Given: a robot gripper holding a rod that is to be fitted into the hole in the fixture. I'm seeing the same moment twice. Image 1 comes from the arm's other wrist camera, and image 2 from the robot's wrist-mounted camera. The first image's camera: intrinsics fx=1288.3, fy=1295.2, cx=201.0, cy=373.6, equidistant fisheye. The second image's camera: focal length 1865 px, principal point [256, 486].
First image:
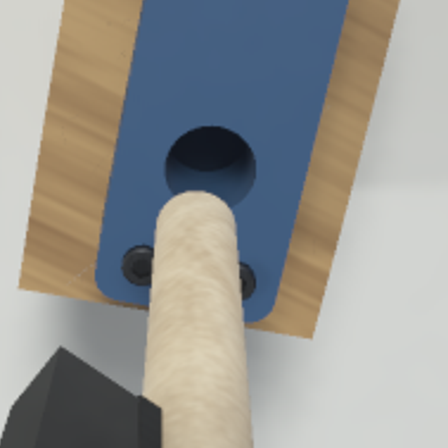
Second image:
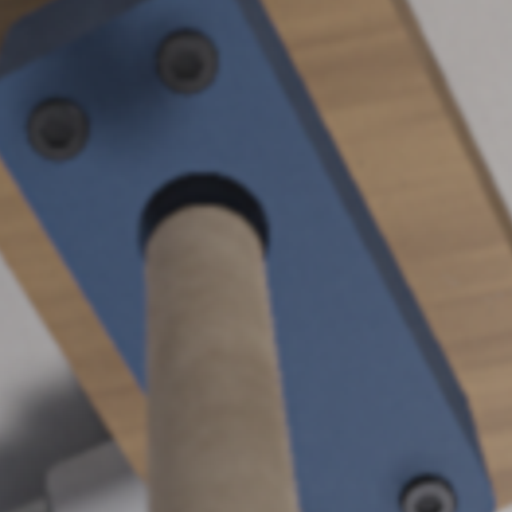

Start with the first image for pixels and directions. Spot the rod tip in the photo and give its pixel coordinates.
[195, 229]

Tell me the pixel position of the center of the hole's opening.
[210, 169]

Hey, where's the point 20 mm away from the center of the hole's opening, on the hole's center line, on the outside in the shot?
[215, 233]

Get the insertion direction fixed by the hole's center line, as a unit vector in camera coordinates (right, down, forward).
[-0.02, -0.48, 0.88]

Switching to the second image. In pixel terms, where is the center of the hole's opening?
[203, 235]

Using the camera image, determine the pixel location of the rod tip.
[203, 261]

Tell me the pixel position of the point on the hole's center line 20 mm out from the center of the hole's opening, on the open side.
[202, 333]

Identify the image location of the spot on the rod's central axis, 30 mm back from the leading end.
[217, 450]

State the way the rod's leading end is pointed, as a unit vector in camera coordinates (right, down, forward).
[-0.05, -0.49, 0.87]

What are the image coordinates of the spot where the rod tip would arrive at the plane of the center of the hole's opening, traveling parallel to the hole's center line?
[204, 201]

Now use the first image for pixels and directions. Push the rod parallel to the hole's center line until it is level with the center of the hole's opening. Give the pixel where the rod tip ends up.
[194, 187]

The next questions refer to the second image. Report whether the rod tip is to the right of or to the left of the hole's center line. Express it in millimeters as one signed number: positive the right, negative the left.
0

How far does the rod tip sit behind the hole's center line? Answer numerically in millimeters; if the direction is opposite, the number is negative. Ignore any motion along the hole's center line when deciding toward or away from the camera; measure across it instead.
-3

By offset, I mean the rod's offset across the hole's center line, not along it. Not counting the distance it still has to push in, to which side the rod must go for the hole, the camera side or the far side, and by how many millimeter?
To the far side, 3 mm.

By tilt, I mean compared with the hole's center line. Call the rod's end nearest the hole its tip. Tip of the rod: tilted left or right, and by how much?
Left by 2°

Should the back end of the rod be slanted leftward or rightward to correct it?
It should be slanted leftward.
